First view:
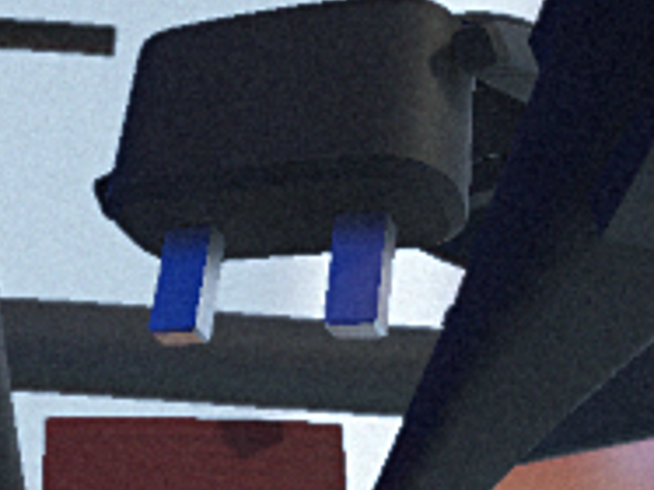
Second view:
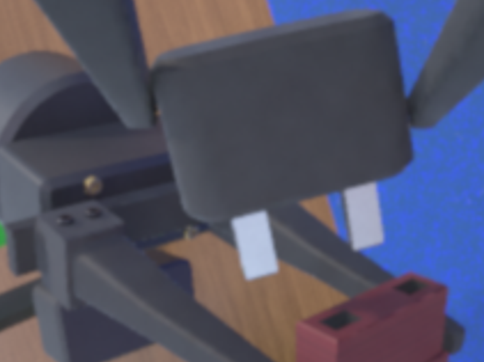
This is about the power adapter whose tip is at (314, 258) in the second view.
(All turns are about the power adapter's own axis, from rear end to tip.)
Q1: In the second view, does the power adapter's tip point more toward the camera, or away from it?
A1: Away

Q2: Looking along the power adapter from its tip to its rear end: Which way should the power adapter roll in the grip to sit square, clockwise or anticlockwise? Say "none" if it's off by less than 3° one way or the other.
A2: Anticlockwise
